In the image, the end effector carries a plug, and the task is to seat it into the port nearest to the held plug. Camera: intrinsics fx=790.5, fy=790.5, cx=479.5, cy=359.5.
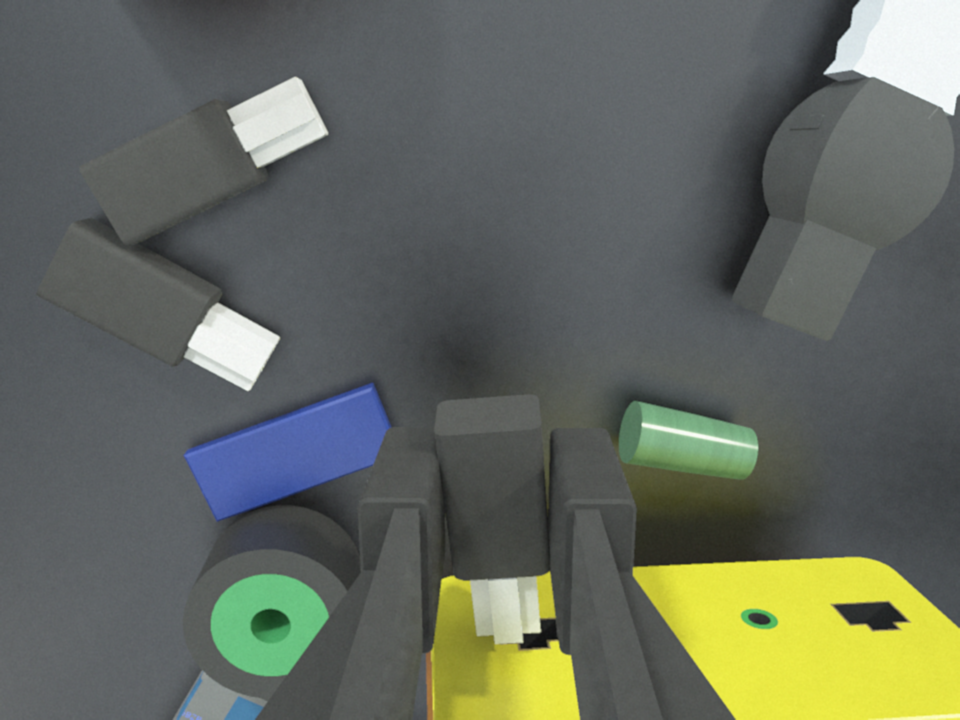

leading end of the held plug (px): (508, 621)
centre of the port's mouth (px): (530, 630)
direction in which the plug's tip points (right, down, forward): [0.09, 0.90, 0.43]
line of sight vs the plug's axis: 46°
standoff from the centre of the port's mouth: 5 mm
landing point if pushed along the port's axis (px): (508, 644)
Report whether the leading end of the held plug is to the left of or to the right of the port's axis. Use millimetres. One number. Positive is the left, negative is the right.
+4
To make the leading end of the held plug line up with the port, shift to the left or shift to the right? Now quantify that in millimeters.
4 mm right
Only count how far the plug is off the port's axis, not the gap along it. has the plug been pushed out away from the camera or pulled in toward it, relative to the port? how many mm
pulled in toward the camera, 5 mm
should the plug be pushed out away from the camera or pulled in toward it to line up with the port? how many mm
pushed out away from the camera, 5 mm
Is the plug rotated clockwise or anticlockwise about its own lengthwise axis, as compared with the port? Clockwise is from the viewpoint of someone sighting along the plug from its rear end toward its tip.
clockwise
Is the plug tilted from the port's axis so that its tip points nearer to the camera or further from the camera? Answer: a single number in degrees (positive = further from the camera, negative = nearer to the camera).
+10
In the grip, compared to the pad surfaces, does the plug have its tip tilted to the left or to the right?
right
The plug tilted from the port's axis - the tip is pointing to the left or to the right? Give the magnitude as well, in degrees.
4° right
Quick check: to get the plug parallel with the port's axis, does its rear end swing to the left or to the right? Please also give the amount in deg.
4° right
